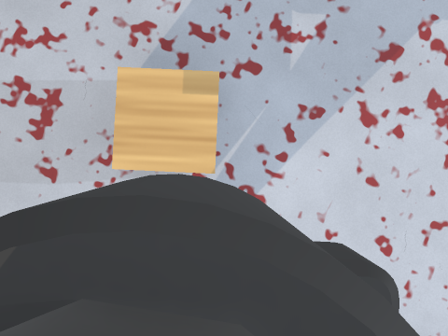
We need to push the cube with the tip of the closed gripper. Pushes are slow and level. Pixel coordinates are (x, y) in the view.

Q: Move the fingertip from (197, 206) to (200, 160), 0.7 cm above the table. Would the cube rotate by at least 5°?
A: Yes.
